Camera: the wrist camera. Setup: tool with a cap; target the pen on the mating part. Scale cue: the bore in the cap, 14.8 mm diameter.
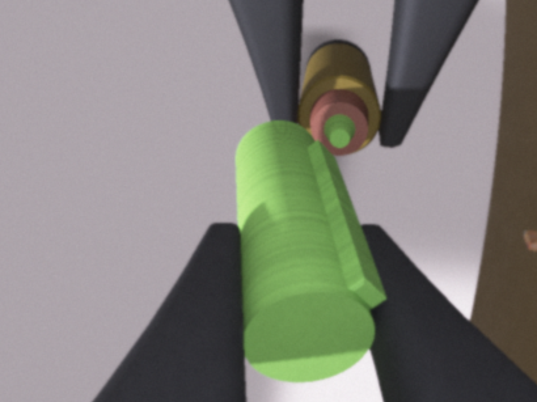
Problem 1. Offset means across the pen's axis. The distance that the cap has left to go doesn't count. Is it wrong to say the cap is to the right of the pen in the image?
Yes
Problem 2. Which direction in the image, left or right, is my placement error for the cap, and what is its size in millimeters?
Left, 12 mm
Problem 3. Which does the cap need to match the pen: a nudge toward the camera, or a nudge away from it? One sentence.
It needs a nudge toward the camera.
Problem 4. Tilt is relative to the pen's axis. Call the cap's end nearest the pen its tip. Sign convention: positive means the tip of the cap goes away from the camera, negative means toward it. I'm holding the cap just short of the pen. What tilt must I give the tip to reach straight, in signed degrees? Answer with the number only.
3.5
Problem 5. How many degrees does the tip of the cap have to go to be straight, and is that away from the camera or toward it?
3.5°, away from the camera
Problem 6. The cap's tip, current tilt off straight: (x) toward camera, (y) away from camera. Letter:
x
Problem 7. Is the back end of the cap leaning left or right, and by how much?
Right, 11.1°
